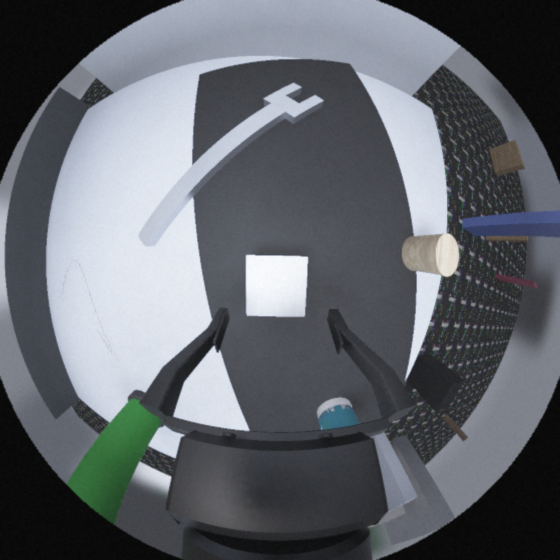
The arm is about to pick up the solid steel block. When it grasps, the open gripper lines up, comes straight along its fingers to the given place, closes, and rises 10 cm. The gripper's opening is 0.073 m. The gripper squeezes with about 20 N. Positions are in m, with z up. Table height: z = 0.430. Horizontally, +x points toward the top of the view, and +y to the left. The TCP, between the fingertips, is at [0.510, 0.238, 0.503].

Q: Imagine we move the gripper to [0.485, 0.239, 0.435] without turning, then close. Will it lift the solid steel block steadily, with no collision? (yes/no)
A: no

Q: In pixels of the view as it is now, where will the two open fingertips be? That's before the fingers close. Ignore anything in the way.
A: [245, 314] and [310, 315]

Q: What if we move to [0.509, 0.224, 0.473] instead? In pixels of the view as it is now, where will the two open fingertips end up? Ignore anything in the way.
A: [252, 304] and [334, 304]

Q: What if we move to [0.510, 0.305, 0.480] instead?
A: [170, 302] and [243, 306]
